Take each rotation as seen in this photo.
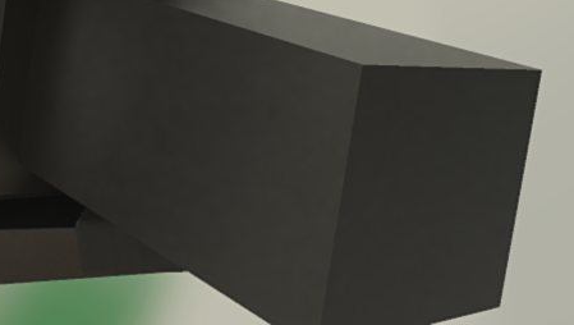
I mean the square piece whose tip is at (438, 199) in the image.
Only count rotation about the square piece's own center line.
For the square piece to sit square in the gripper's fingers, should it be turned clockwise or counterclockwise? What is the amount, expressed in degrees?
counterclockwise, 14.3°
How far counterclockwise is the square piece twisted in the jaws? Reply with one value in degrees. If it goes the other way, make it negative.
-14.3
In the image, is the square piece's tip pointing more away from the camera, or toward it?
toward
